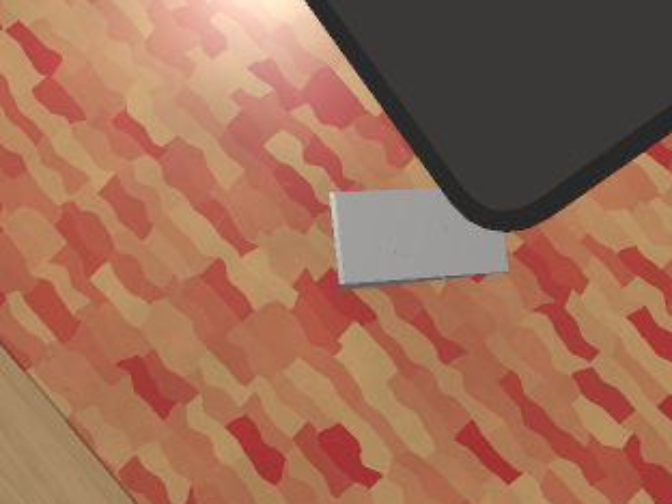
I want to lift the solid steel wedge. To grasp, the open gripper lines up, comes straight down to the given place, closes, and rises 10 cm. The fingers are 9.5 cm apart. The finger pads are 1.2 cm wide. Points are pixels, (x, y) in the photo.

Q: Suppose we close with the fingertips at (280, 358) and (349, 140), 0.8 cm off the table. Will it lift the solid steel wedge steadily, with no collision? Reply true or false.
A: false
